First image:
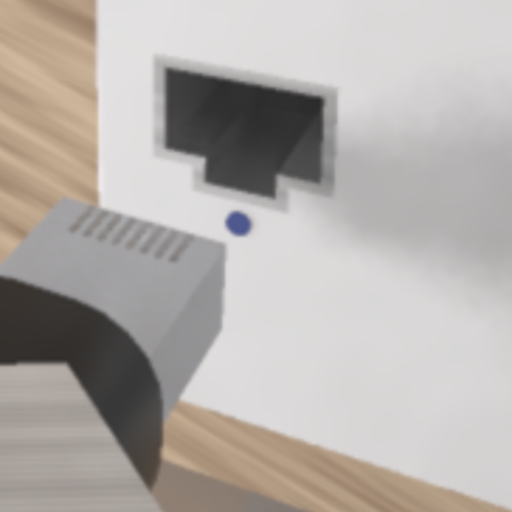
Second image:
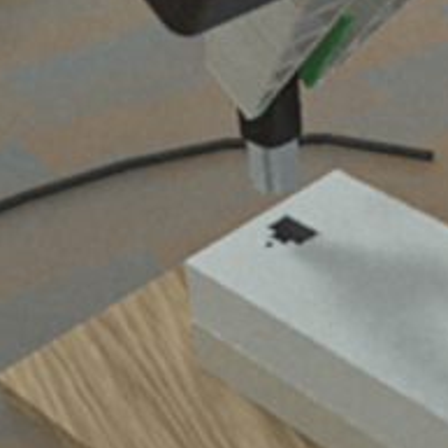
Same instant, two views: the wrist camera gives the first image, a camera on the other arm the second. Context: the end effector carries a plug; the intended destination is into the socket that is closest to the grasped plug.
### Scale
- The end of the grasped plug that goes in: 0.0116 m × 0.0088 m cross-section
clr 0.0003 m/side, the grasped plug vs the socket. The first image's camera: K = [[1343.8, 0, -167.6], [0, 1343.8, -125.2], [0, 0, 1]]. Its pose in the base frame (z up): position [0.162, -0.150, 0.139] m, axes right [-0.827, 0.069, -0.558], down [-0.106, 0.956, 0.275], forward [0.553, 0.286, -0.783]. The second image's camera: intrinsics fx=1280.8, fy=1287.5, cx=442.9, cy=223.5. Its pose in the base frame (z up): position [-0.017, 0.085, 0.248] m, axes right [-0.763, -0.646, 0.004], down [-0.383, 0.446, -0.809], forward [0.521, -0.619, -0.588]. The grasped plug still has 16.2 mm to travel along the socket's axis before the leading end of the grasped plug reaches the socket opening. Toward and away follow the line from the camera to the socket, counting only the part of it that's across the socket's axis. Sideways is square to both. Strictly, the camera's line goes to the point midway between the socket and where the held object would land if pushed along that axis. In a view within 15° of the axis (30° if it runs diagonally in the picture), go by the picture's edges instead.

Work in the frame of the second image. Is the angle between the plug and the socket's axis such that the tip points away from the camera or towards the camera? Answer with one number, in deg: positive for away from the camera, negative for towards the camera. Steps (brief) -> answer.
Tip at (275, 182)
20 mm back along its center line: (269, 115)
If it were straight, that would be at (269, 115)
The difference has a component of 0.0 px away from the camera
At about 2.08 px/mm, that's 0.0 / 2.08 = 0.0 mm
Its rear end leans asin(0.0 / 20) = 0° that way
Answer: 0

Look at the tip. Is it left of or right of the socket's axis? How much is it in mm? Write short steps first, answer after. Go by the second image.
Tip at (275, 182), socket at (292, 230)
Gap along the axis ≈ 16.2 mm
Pushed straight in, it lands at (280, 233)
Its miss has a component of 12.8 px left
Scale that way ≈ 3.78 px/mm
Offset = 12.8 / 3.78 = 3.4 mm
Answer: left, 3.4 mm

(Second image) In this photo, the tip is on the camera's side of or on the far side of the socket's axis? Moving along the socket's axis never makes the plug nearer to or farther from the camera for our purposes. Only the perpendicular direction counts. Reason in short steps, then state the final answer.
The second image: tip at (275, 182), socket at (292, 230)
The first image: tip at (142, 259), socket at (241, 123)
Let g be the gap along the axis, d the offset away from the second image's camera, and s the offset to the right in the second image
s ≈ -3.4 mm
In the second image it looks 12.6 mm out along the axis: 0.81 g + 0.59 d = 12.6
In the first image it looks 0.2 mm across the axis (right is positive): -0.98 d + 0.19 s = 0.2
Solving: g = 16.2 mm, d = -0.9 mm
Answer: camera's side
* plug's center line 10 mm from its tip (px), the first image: (82, 338)
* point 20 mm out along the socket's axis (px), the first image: (143, 252)
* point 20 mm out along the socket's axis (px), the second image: (287, 167)
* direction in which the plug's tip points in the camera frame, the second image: [0.00, 0.81, 0.59]
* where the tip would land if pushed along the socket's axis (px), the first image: (220, 156)

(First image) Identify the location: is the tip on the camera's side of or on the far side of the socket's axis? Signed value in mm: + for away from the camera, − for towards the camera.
3.5

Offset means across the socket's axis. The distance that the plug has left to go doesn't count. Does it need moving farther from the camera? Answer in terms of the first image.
No.
